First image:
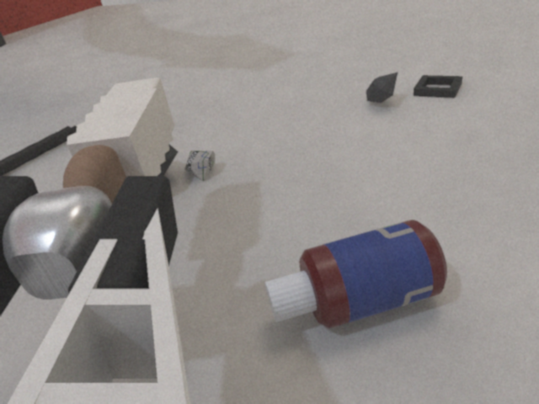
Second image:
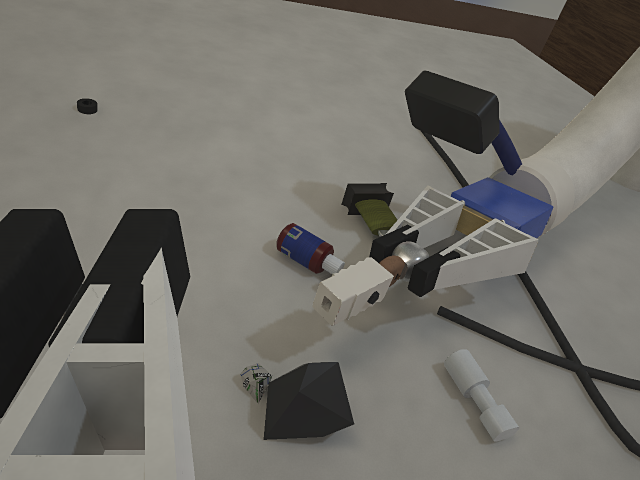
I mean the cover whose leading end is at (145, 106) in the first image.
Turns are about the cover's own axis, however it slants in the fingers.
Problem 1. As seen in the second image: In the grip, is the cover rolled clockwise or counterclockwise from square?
Clockwise
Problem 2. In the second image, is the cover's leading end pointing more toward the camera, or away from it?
Toward
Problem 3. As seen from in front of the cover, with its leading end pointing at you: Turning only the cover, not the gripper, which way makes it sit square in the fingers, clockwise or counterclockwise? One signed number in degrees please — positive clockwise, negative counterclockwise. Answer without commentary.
-8
